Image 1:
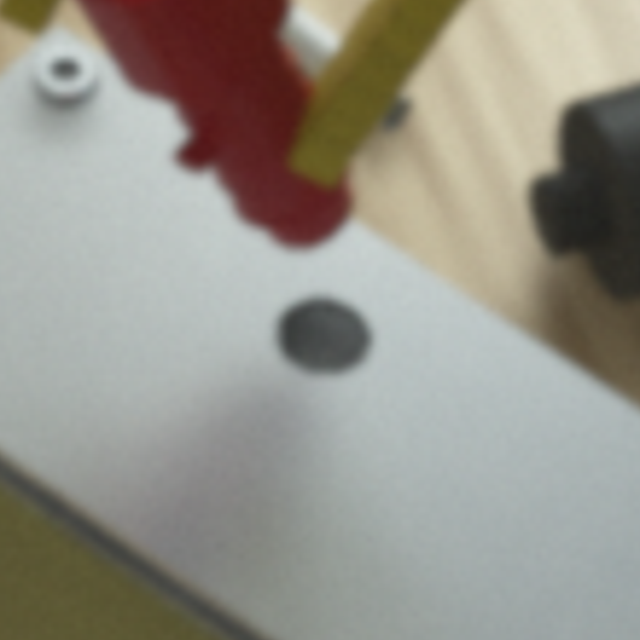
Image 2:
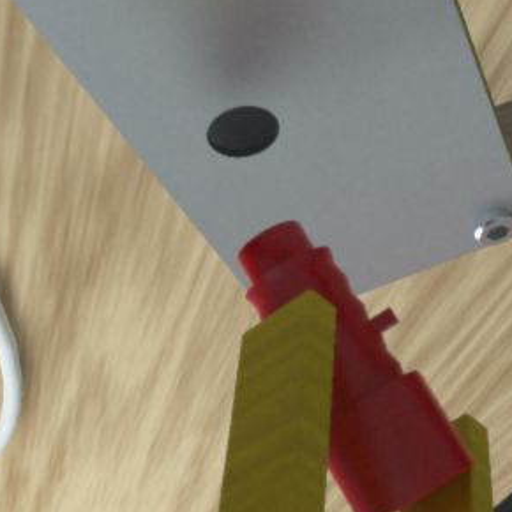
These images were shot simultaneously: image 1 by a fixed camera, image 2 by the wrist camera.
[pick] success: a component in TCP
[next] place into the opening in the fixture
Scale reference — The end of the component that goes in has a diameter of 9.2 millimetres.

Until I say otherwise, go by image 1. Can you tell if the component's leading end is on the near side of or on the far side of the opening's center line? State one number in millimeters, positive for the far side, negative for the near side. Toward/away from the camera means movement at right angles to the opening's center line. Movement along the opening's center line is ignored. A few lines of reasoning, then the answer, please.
Image 1: tip at (311, 215), opening at (323, 336)
Image 2: tip at (267, 240), opening at (243, 132)
Let g be the gap along the axis, d the offset away from image 1's camera, and s the offset to the right in image 1
s ≈ -2.8 mm
In image 1 it looks 11.1 mm out along the axis: 0.6 g + 0.8 d + 0.01 s = 11.1
In image 2 it looks 0.2 mm across the axis (right is positive): -0.7 d - 0.72 s = 0.2
Solving: g = 15.1 mm, d = 2.6 mm
So: 2.6
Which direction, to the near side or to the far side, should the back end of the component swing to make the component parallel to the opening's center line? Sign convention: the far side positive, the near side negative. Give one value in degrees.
-1
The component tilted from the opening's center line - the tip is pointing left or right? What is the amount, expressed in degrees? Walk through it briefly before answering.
Tip at (311, 215)
20 mm back along its center line: (226, 70)
If it were straight, that would be at (329, 73)
The difference has a component of 102.6 px left
At about 11.33 px/mm, that's 102.6 / 11.33 = 9.1 mm
Its back end leans asin(9.1 / 20) = 27° that way, so its tip points right
So: 27° right
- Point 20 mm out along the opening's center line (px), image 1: (341, 208)
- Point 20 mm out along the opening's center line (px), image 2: (268, 252)
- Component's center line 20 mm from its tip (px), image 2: (348, 375)
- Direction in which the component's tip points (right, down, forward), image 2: [-0.50, -0.84, 0.21]
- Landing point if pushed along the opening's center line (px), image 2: (249, 151)
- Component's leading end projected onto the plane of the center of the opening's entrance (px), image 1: (298, 311)
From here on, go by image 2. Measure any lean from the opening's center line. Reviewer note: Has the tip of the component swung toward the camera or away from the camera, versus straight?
The tip has swung 20° toward the camera.
